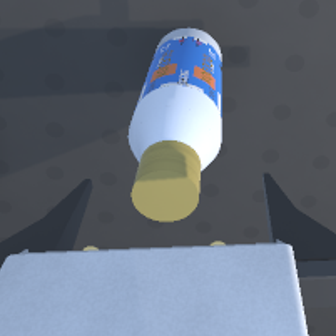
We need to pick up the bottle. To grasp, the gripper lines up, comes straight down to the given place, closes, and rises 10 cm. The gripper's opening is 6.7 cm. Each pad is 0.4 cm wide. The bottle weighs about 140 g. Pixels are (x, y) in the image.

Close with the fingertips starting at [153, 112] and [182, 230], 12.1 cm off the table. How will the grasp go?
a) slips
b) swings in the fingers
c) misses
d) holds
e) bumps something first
d
